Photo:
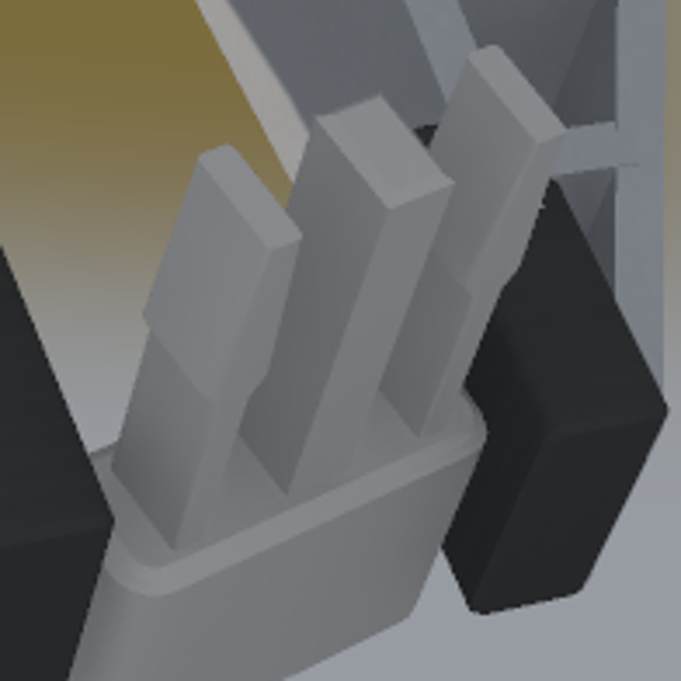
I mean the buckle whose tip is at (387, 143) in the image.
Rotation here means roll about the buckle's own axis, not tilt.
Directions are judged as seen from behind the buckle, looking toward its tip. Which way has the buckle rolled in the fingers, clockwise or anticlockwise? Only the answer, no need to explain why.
clockwise
